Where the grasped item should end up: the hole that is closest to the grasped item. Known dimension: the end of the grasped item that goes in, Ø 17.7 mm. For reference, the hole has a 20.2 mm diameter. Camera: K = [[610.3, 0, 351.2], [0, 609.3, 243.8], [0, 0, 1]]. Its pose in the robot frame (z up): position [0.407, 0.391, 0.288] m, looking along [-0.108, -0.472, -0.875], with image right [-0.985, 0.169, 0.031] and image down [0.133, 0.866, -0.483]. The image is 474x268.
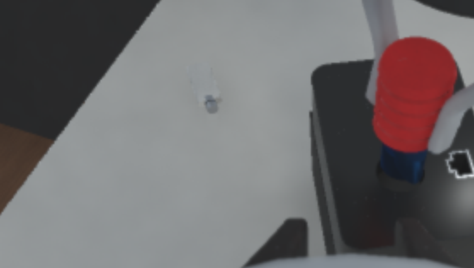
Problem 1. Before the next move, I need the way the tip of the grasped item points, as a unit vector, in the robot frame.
[-0.01, 0.00, -1.00]

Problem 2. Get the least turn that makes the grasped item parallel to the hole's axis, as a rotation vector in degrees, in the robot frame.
[0, 0, 0]

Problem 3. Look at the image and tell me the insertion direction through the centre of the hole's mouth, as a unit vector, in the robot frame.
[0.00, 0.00, -1.00]

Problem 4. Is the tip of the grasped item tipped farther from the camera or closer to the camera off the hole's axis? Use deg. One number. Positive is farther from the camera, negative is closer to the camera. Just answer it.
0

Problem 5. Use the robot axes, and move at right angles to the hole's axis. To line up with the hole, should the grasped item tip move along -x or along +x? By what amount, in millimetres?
0.3 mm +x

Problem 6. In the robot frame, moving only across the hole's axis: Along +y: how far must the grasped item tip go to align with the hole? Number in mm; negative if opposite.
0.4
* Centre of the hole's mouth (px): (400, 171)
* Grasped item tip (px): (402, 163)
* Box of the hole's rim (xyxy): [375, 152, 424, 192]
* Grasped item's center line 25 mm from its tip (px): (408, 122)
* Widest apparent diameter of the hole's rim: 49 px
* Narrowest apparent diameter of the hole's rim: 40 px
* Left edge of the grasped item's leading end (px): (381, 160)
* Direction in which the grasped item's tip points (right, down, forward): [-0.03, 0.49, 0.87]
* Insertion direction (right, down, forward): [-0.03, 0.48, 0.88]
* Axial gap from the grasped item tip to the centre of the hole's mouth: 5.0 mm
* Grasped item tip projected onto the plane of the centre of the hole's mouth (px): (400, 170)
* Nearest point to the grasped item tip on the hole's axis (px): (401, 164)
